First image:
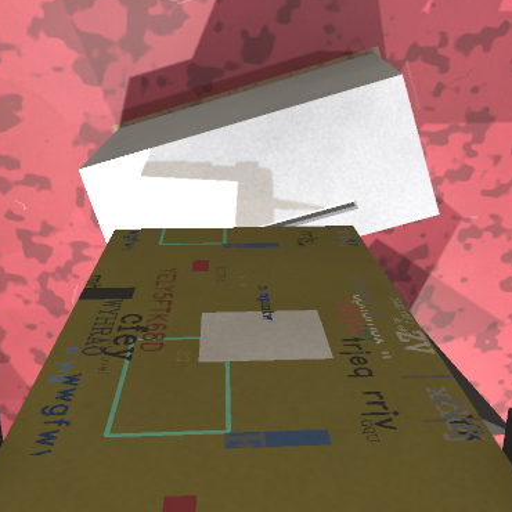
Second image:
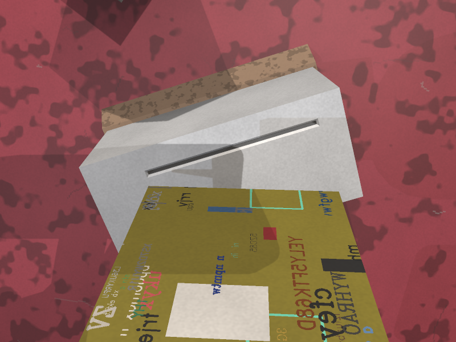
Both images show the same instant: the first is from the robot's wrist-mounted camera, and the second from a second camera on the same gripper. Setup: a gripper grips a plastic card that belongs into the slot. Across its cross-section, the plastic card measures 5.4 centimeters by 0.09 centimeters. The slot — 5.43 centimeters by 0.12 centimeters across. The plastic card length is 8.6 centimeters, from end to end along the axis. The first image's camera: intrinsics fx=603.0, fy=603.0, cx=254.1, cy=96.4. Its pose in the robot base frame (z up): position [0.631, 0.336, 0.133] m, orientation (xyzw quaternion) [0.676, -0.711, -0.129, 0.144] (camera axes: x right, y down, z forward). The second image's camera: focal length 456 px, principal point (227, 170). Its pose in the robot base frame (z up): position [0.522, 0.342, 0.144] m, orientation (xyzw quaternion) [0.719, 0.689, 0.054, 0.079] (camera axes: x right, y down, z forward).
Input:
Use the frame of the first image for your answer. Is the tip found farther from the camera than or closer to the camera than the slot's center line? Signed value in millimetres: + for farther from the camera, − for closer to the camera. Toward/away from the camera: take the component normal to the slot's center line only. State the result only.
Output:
-7.2
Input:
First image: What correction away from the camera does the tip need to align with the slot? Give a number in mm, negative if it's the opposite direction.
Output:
7.2
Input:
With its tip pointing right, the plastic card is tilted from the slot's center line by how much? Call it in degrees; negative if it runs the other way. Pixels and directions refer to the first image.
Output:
-4
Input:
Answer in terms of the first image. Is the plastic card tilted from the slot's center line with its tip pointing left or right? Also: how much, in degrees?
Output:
left, 4 deg
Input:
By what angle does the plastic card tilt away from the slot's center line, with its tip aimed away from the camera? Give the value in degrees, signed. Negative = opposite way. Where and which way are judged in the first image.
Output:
6
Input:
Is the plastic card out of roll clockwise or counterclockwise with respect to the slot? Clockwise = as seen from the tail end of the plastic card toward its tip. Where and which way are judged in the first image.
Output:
clockwise
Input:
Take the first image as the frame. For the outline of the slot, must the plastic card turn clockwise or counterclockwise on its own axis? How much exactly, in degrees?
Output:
counterclockwise, 17 deg
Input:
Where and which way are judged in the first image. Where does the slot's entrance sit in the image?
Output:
(250, 233)
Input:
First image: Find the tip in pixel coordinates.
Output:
(235, 228)
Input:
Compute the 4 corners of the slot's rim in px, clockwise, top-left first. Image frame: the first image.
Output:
(152, 258), (349, 203), (351, 208), (154, 262)
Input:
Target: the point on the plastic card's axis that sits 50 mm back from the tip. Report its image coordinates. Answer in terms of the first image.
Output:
(243, 343)
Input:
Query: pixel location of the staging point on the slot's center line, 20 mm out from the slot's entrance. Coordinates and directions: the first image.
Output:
(247, 272)
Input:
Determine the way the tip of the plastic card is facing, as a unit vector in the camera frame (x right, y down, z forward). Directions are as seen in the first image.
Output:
[-0.05, -0.12, 0.99]
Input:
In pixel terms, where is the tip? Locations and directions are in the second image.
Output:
(242, 189)
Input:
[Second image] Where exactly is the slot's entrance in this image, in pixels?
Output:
(230, 148)
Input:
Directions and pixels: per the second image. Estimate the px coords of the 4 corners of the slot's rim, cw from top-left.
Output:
(150, 171), (312, 122), (313, 125), (151, 174)
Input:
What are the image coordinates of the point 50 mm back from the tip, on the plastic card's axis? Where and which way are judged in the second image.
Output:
(235, 319)
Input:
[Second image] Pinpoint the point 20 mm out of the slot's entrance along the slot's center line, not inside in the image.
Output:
(233, 172)
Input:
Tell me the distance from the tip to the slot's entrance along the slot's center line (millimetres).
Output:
14.1 mm
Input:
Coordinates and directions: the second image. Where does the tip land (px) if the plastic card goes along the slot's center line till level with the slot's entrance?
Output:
(240, 171)
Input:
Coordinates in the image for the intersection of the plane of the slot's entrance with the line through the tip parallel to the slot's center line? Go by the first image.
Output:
(238, 205)
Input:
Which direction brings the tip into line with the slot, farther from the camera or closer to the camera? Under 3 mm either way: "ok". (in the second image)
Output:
closer
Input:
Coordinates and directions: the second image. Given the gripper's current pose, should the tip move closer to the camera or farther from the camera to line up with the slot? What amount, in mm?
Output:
closer, 7.9 mm
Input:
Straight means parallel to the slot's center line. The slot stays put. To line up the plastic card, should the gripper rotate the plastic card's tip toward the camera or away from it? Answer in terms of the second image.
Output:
Rotate the tip 4° away from the camera.
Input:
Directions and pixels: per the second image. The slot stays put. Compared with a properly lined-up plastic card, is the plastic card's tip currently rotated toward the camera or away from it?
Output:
The tip is rotated 4° toward the camera.
